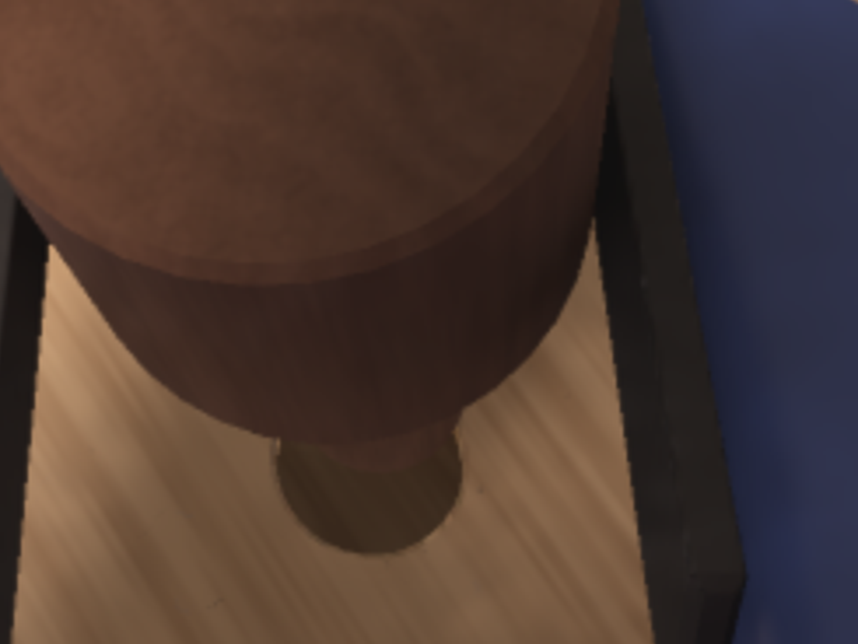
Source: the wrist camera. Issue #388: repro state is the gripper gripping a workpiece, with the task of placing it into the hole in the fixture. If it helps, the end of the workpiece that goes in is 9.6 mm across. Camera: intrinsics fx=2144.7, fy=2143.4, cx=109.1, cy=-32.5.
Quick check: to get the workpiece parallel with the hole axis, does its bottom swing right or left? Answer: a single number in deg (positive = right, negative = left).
-4
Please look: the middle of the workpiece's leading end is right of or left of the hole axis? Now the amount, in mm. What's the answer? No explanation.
right, 0.3 mm
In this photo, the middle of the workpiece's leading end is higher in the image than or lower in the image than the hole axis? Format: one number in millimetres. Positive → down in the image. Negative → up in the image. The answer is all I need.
-0.6
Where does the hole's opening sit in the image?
[369, 457]
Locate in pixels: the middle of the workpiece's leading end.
[377, 383]
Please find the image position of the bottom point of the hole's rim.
[374, 553]
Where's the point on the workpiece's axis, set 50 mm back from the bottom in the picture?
[297, 62]
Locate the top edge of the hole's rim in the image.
[365, 364]
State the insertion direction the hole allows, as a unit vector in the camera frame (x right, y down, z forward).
[0.10, 0.40, 0.91]
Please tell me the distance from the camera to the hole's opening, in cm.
13.8 cm
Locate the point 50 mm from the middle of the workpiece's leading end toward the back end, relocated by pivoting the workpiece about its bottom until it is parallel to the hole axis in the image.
[396, 58]
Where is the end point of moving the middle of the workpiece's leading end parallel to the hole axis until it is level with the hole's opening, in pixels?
[374, 447]
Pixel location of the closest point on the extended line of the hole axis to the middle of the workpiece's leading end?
[372, 395]
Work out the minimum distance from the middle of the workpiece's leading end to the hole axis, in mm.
0.7 mm
